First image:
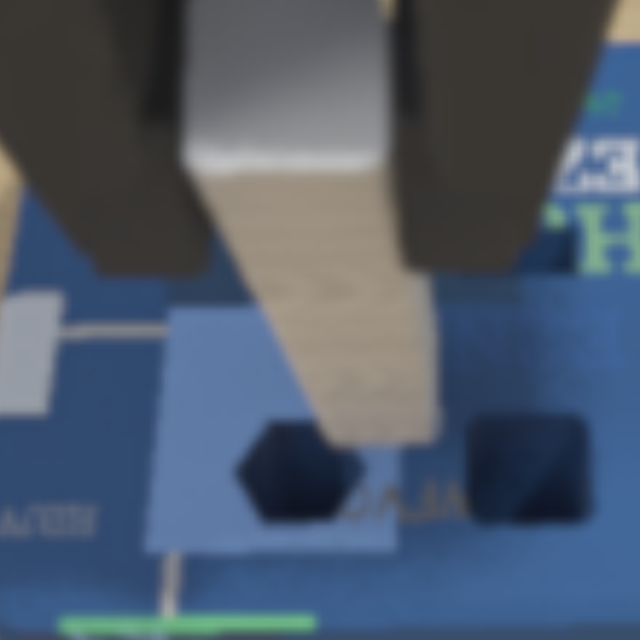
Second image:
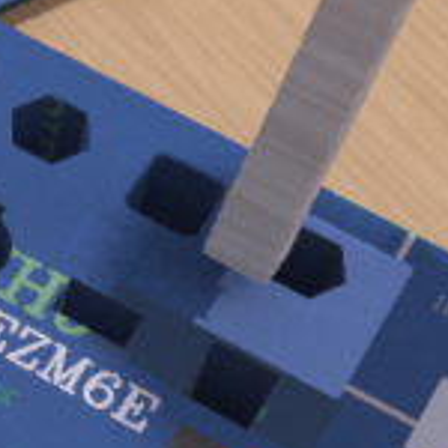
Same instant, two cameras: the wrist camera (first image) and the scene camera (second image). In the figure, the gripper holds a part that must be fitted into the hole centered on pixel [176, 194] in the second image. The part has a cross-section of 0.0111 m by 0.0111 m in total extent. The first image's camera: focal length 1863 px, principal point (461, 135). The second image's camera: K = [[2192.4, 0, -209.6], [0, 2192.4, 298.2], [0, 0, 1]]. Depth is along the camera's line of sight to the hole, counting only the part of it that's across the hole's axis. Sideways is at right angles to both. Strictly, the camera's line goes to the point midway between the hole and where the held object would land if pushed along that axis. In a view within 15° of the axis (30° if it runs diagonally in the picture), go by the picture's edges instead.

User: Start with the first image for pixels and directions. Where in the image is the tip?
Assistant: (382, 389)
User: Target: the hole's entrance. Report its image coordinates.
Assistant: (528, 467)
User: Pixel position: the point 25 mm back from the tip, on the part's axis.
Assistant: (365, 333)
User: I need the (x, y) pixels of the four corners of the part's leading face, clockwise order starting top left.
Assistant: (328, 336), (436, 334), (438, 442), (327, 445)
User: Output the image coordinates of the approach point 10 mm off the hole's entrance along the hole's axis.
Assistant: (530, 416)
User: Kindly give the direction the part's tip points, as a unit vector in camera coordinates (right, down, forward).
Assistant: [0.02, 0.33, 0.95]
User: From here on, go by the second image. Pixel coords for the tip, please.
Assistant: (245, 251)
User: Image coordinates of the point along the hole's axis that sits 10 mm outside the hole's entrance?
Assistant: (188, 158)
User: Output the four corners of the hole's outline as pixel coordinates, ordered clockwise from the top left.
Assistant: (159, 149), (229, 185), (193, 240), (122, 203)
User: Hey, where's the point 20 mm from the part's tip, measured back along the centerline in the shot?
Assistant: (293, 152)
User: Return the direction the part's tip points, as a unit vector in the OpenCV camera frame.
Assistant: [-0.23, 0.73, 0.64]
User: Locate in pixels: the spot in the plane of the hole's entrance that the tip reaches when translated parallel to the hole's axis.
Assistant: (239, 266)
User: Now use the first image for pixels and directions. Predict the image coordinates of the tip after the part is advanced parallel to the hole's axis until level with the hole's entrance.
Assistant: (384, 411)
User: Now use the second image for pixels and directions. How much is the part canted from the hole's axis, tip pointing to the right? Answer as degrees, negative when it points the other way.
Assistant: -4.2
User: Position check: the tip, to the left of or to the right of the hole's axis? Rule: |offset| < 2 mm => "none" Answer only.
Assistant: Right
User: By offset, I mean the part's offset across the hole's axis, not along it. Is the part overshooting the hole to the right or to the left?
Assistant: right
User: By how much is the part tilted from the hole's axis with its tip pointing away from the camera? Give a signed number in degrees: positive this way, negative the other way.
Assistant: -19.5
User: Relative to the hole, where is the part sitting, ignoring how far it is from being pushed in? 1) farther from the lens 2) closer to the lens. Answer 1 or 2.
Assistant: 2
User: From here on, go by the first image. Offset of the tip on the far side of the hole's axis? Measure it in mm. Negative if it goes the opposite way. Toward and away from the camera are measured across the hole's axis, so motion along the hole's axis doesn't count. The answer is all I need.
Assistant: 7
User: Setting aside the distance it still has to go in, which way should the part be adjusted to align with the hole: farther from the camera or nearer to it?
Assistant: Nearer
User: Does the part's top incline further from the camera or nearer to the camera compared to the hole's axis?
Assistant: Nearer
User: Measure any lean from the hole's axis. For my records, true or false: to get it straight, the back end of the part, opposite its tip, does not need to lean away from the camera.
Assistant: False
